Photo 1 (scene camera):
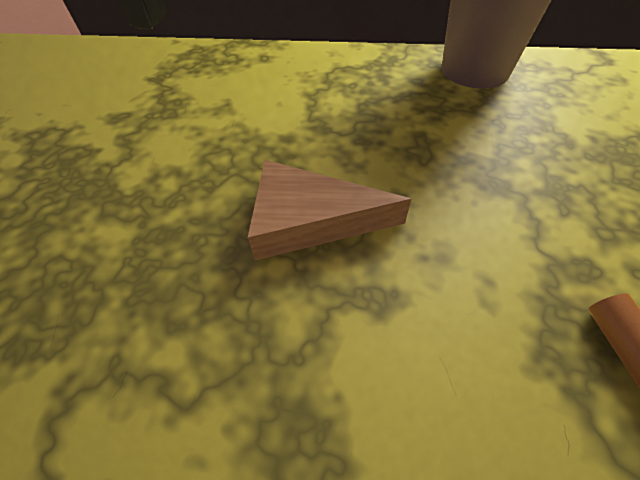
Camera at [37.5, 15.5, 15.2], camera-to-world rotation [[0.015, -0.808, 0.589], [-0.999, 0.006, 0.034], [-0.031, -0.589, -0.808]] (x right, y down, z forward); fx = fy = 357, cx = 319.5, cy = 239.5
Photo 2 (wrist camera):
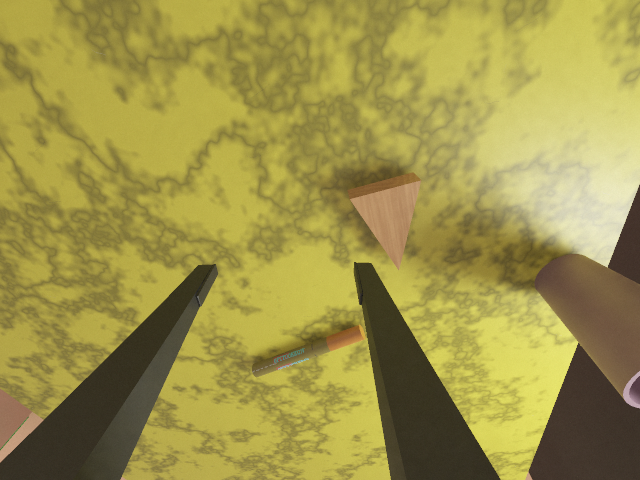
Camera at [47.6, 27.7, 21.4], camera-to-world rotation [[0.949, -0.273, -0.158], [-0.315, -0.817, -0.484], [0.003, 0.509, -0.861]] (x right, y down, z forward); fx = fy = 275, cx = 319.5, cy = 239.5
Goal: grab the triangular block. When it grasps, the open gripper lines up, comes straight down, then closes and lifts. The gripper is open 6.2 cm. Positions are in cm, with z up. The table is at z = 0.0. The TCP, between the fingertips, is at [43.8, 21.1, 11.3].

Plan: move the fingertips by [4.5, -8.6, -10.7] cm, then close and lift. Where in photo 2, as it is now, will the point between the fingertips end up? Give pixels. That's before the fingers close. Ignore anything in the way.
[378, 257]

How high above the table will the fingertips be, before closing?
0.6 cm

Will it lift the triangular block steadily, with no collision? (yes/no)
yes
